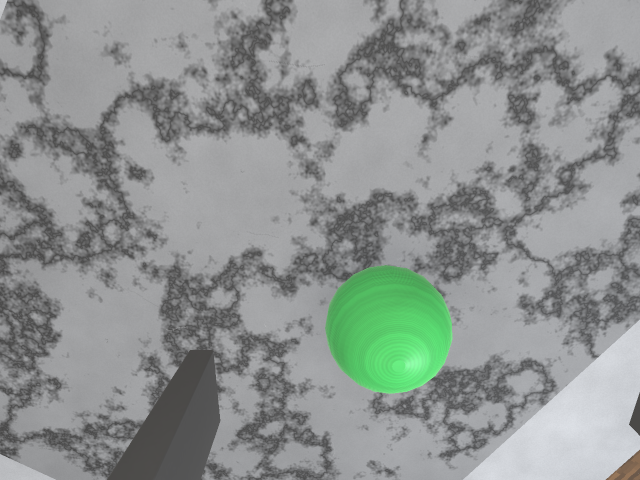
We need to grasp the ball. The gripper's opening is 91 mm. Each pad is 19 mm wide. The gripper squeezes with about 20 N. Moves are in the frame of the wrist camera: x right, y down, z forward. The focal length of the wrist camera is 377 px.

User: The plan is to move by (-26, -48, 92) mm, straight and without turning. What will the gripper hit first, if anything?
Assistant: Nothing

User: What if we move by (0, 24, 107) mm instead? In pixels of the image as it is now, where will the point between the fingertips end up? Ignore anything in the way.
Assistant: (366, 351)

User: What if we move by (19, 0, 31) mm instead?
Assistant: (461, 347)

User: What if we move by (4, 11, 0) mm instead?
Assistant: (447, 441)

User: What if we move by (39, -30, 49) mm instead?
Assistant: (501, 247)
